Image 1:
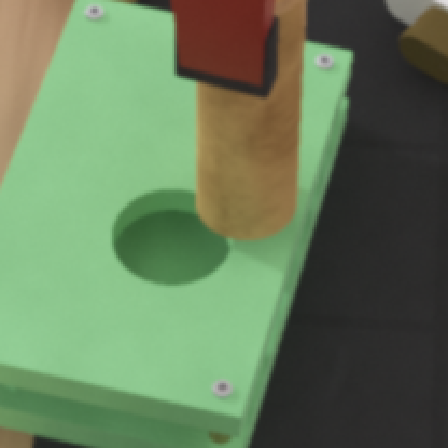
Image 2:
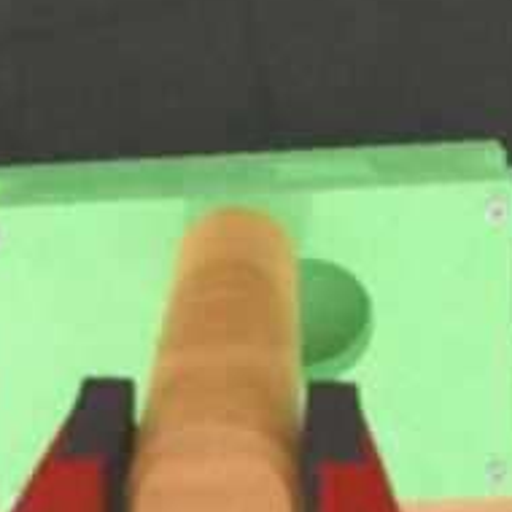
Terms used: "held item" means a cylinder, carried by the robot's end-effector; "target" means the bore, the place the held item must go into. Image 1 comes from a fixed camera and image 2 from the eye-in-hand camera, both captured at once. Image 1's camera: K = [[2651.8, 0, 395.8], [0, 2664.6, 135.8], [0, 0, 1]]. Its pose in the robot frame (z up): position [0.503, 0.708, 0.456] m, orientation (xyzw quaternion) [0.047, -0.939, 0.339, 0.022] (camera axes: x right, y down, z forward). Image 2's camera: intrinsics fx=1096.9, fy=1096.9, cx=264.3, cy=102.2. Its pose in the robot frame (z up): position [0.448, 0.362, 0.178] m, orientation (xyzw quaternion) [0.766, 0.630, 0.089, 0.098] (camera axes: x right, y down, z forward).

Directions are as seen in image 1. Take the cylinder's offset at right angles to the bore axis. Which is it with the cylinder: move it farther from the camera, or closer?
Move it closer to the camera, 9 mm.
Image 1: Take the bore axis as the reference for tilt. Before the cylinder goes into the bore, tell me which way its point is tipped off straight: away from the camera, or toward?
Toward
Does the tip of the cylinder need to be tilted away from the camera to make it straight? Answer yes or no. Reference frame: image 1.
yes
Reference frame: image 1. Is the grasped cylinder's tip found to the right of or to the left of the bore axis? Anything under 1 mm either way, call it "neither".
Right
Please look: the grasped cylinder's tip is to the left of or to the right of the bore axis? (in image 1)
Right
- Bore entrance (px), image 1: (172, 236)
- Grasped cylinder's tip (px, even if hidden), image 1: (246, 205)
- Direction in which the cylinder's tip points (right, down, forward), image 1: [-0.06, 0.66, 0.75]
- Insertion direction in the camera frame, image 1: [-0.07, 0.63, 0.77]
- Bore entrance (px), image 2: (304, 322)
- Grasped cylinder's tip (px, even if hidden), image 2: (236, 260)
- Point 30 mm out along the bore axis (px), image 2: (313, 405)
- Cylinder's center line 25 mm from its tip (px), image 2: (230, 324)
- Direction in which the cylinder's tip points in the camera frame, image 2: [0.01, -0.29, 0.96]
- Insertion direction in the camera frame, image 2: [-0.01, -0.26, 0.97]
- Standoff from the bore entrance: 1 mm
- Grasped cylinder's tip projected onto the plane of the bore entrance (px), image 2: (236, 259)
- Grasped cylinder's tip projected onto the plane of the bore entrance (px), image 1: (246, 207)
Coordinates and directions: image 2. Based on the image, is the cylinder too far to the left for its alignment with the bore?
Yes
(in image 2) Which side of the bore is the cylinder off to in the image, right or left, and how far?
Left, 12 mm
